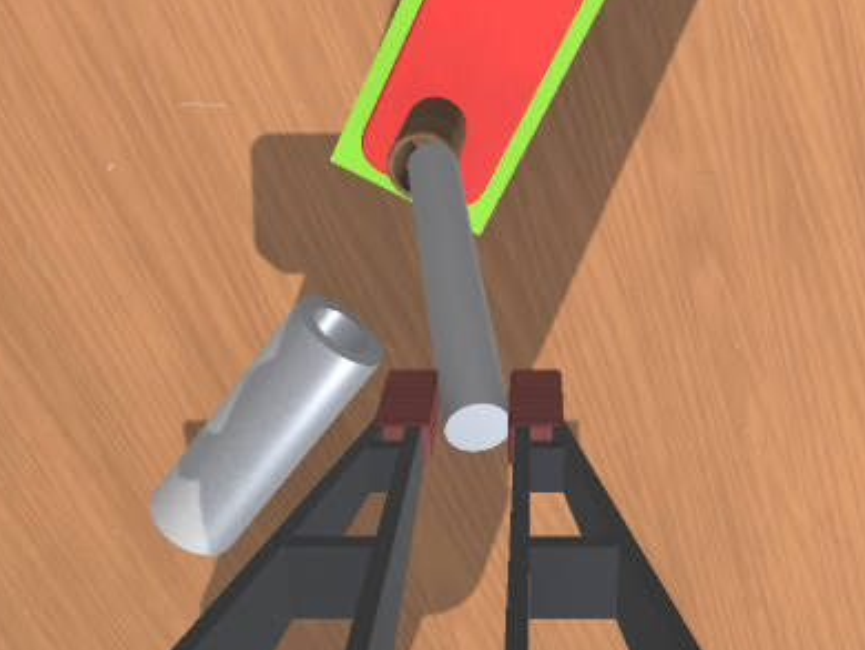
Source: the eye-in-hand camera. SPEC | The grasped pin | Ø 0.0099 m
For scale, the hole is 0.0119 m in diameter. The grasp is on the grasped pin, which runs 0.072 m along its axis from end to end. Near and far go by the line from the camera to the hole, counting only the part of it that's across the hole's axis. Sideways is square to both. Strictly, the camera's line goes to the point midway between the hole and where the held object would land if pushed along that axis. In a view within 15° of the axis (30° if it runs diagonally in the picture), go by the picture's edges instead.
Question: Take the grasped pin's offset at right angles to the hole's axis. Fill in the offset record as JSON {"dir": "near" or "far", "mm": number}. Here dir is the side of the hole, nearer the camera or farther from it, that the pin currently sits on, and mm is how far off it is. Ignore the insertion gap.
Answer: {"dir": "near", "mm": 3.7}

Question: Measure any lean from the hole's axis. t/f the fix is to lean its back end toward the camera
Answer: true

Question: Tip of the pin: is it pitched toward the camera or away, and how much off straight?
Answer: Toward, 13°

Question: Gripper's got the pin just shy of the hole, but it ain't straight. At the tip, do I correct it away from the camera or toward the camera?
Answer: Away

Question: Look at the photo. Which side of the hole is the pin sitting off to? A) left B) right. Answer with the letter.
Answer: B

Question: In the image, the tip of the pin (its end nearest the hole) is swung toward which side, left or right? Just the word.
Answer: left

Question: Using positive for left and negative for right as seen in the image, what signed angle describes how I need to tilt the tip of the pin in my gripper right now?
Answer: -15°

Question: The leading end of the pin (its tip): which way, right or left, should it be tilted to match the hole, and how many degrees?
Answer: Right, 15°
